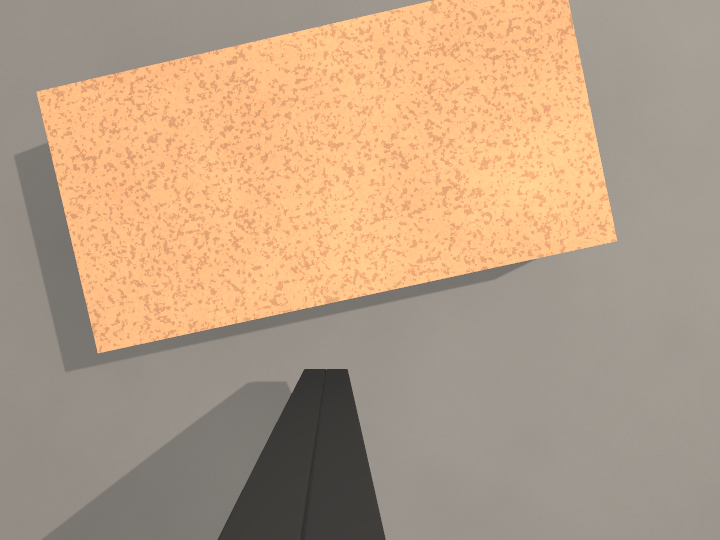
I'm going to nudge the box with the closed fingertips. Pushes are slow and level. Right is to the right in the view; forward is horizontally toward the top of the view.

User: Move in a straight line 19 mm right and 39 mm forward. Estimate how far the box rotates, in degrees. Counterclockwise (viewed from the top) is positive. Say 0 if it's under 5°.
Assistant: 19

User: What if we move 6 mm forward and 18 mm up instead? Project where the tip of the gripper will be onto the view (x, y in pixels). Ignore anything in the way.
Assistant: [321, 372]

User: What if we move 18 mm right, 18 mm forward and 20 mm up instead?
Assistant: [414, 315]
